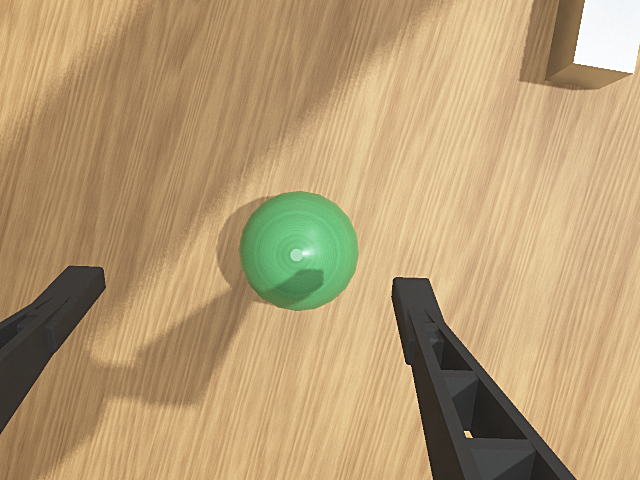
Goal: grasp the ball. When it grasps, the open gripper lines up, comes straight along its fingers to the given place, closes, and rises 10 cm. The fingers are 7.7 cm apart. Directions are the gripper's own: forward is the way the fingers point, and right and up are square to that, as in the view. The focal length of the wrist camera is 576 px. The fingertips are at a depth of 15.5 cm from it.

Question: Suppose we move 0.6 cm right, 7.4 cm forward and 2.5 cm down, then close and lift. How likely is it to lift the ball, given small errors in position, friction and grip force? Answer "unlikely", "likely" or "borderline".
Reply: likely

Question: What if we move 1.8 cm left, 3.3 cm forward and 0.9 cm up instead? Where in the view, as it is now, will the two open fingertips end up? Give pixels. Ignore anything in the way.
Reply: (82, 205) and (326, 213)

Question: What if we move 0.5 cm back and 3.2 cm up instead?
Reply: (82, 166) and (403, 177)

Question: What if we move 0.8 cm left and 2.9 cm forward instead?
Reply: (113, 236) and (357, 245)

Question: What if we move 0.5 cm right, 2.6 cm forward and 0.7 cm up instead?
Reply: (150, 220) and (402, 229)
